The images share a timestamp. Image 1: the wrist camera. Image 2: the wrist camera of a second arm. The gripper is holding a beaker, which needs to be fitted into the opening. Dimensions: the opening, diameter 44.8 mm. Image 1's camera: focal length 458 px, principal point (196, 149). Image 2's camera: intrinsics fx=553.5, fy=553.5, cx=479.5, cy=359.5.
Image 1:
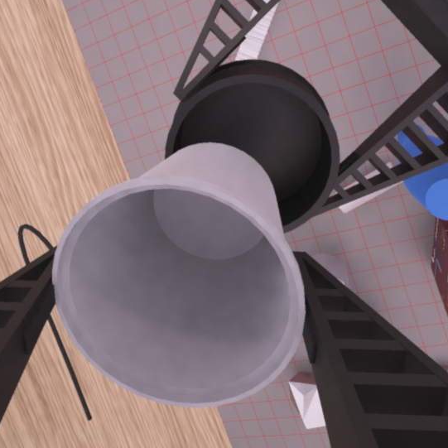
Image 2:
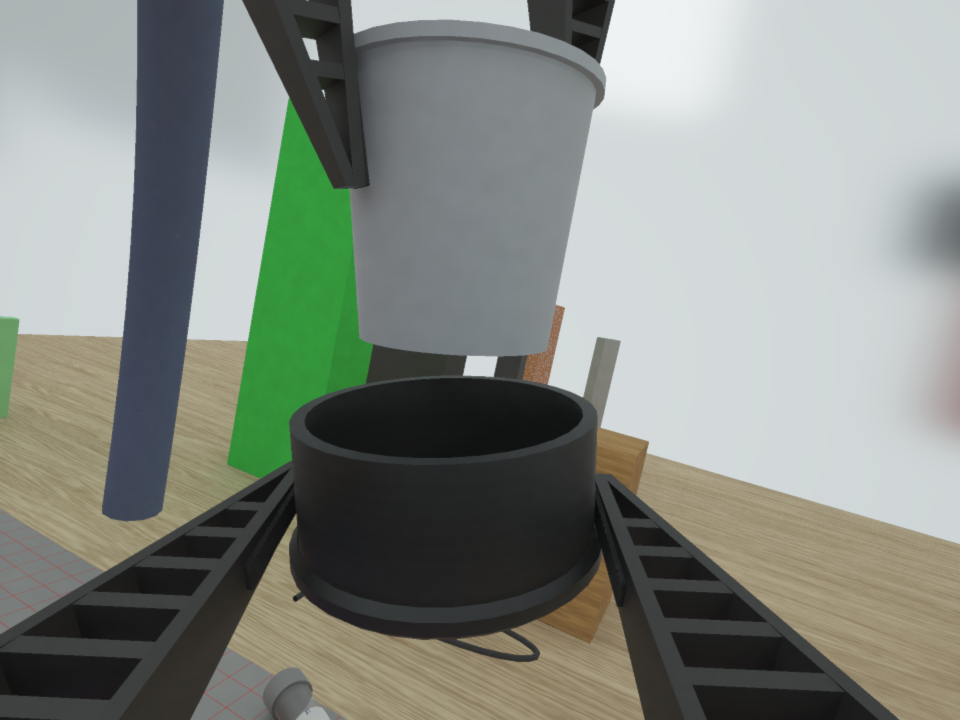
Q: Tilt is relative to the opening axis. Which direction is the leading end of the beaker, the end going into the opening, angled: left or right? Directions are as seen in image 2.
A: left
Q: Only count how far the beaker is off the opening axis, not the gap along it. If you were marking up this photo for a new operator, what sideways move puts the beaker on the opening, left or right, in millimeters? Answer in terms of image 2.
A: Left, 1.7 mm
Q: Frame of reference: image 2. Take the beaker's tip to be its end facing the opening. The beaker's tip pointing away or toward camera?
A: toward
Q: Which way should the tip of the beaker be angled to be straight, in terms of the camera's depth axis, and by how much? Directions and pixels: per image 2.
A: Away from the camera, 2°
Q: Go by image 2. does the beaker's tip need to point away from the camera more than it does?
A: yes
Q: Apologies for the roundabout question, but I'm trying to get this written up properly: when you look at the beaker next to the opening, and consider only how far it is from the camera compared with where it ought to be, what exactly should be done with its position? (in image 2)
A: Move it closer to the camera
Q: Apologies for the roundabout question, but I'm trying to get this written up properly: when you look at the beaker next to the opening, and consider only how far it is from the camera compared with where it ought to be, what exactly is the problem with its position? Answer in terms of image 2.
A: It's too far from the camera
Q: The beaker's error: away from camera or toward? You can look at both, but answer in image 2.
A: Away from the camera.
